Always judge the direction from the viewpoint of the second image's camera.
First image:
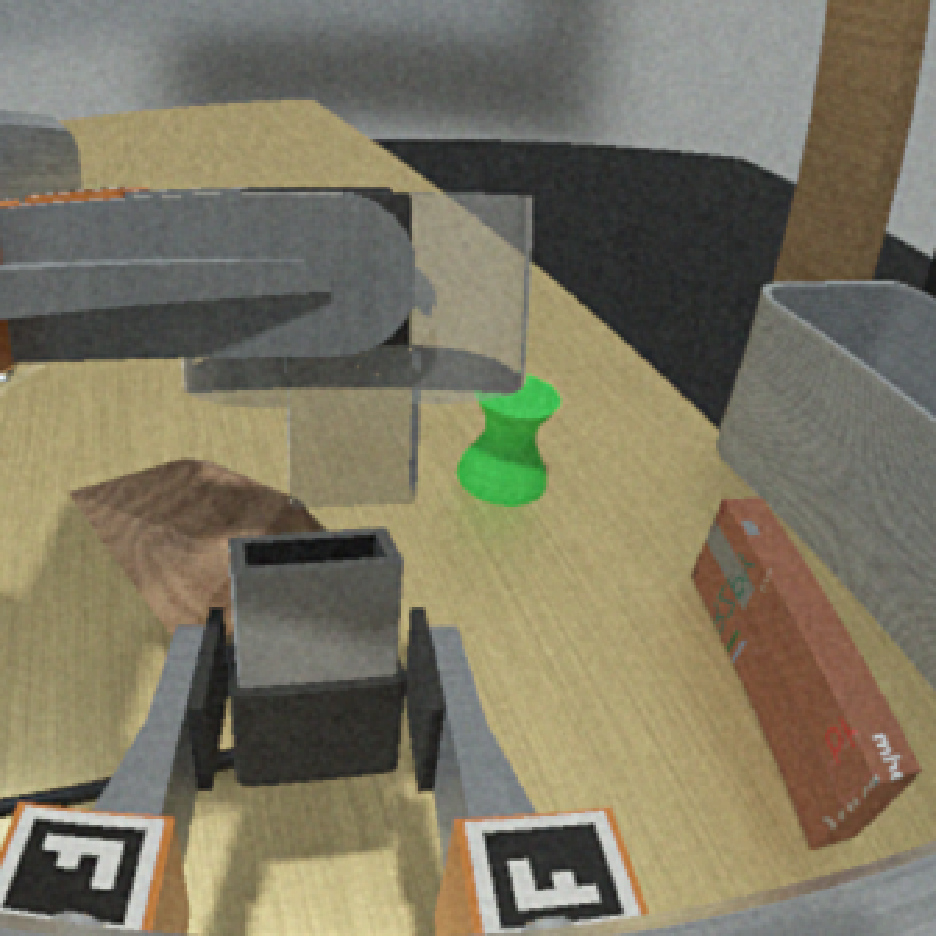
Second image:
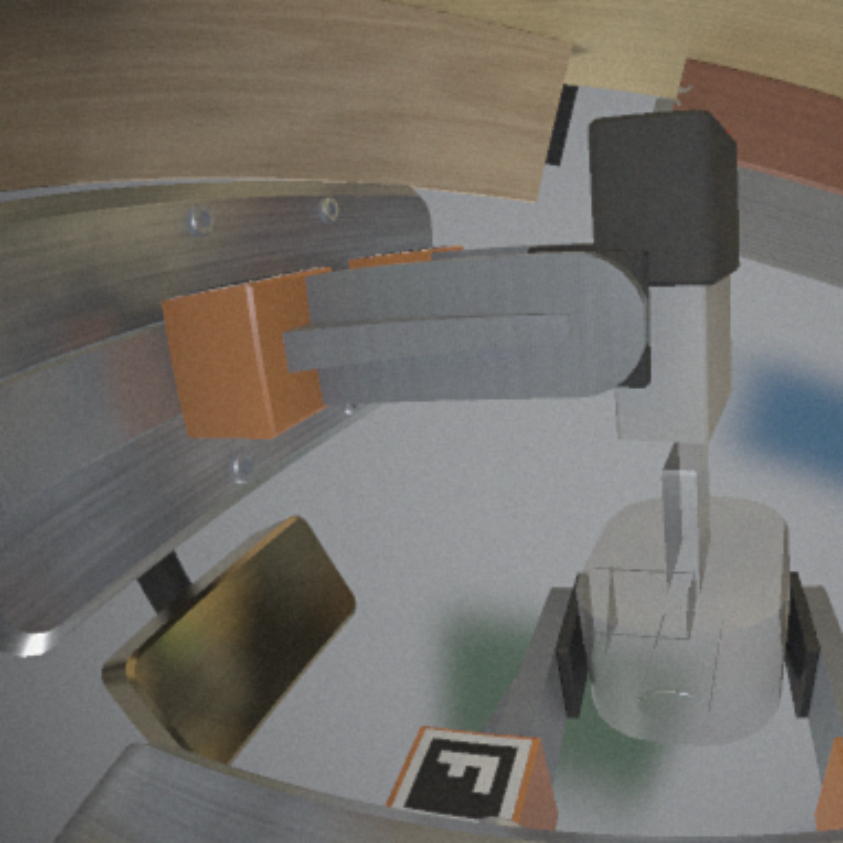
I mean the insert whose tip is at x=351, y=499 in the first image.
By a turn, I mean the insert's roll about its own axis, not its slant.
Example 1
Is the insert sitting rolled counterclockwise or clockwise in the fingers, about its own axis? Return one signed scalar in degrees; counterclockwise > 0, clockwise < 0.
-8
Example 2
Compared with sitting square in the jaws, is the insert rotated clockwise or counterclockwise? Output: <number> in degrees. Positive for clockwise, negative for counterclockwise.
8
